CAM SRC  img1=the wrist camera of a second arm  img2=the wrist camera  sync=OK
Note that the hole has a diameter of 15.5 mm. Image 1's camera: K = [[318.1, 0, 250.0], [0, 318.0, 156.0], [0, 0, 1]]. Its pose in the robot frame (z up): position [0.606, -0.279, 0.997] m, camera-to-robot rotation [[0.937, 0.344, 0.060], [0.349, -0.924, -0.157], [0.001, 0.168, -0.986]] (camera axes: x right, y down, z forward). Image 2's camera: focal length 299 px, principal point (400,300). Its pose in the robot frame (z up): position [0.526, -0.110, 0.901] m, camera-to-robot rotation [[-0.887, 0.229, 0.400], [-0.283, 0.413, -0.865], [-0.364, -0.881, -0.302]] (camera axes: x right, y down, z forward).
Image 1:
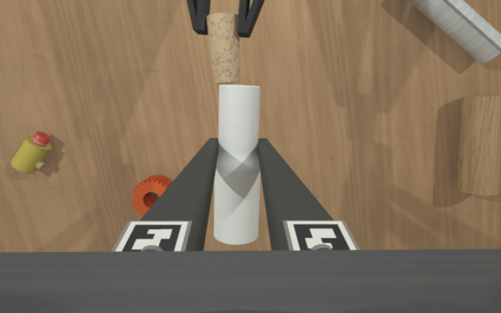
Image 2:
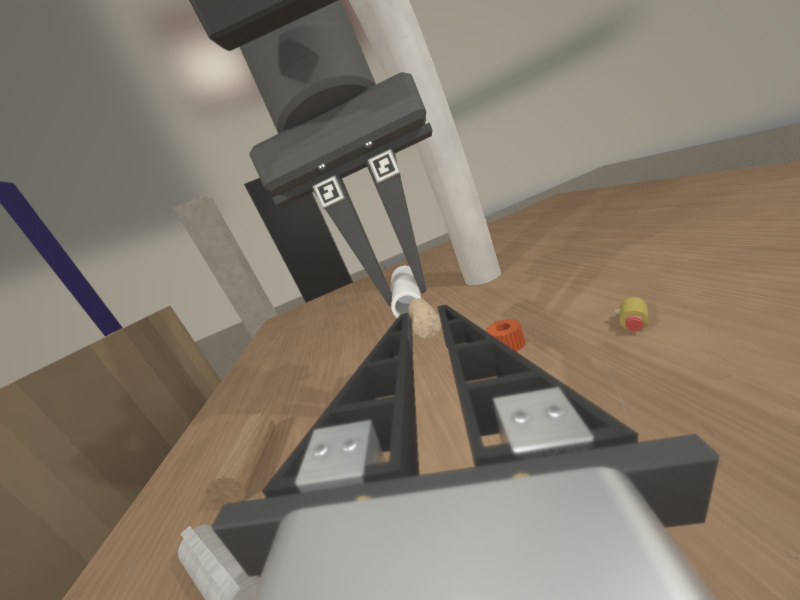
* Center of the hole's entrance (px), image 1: (239,85)
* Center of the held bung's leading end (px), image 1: (227,82)
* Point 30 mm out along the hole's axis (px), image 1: (241,20)
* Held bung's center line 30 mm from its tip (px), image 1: (222,18)
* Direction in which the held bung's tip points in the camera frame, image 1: [0.06, 0.98, 0.20]
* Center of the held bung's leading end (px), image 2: (418,307)
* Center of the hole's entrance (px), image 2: (407,307)
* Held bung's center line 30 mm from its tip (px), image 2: (426,323)
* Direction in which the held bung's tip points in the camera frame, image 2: [-0.09, -0.26, 0.96]
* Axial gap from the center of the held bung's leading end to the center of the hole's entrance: 1.2 mm
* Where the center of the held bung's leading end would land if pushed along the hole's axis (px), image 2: (418,307)
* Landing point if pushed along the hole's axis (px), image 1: (227,85)

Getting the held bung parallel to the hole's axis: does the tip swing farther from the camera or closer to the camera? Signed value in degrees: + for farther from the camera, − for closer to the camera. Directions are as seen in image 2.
-1

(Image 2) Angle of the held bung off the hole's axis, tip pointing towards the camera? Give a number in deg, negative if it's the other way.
-1

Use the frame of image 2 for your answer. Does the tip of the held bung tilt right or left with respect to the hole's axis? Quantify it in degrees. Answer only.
Left, 5°

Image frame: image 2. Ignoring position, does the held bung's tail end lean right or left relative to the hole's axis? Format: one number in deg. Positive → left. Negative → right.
-5

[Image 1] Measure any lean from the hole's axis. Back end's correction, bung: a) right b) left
a
